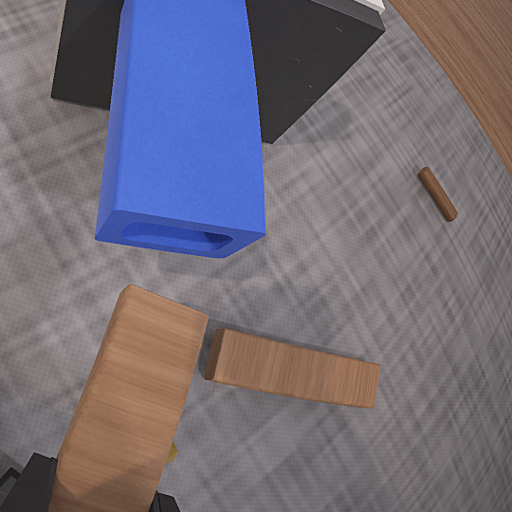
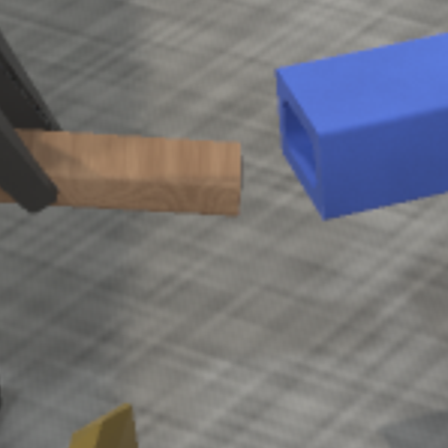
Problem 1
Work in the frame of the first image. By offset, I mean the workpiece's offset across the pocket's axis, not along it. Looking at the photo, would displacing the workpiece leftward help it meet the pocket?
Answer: No

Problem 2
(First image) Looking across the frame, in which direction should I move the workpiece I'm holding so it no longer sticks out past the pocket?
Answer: To the right.

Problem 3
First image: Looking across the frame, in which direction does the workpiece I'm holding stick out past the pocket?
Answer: To the left.

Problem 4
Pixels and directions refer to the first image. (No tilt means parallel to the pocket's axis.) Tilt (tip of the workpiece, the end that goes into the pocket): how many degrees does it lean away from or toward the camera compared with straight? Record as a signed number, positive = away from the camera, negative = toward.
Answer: 14.0°

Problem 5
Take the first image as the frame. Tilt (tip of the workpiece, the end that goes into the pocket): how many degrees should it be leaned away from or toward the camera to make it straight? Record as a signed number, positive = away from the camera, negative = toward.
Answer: -14.0°

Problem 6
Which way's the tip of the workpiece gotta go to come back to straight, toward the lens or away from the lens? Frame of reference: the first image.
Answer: Toward

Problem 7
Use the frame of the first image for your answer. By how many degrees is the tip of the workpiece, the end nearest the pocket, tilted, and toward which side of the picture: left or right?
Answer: 11.2° to the right

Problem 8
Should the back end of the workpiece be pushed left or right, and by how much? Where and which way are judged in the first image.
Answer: Right, 11.2°

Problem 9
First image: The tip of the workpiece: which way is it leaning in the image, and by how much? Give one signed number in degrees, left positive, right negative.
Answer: -11.2°

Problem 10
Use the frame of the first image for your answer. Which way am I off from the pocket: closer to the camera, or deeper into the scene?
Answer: Deeper into the scene.

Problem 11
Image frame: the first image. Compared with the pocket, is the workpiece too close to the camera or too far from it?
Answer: Too far
